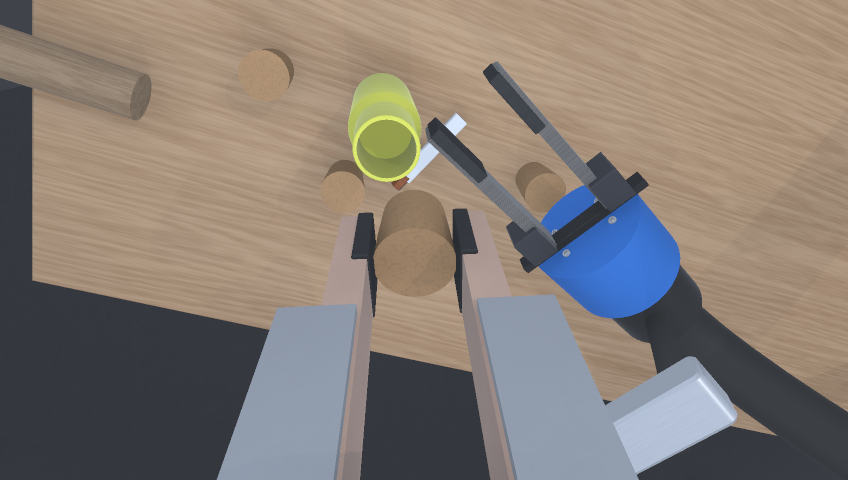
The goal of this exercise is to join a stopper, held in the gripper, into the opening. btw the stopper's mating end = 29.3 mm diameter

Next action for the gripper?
Tilt the stopper's rear end 5° to the right and 6° toward the viewer, pivoting on its leading end. Shift the stopper 8 mm to the left and 18 mm toward the viewer. Then guide it straight in.
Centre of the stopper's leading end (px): (414, 217)
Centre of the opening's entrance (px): (386, 149)
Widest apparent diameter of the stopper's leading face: 62 px
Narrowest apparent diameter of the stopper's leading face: 53 px
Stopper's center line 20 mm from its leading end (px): (414, 243)
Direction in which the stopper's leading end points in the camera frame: [-0.03, -0.54, 0.84]
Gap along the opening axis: 47 mm
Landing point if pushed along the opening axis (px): (407, 180)
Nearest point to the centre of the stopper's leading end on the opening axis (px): (389, 181)
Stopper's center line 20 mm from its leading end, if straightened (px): (417, 238)
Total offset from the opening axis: 20 mm
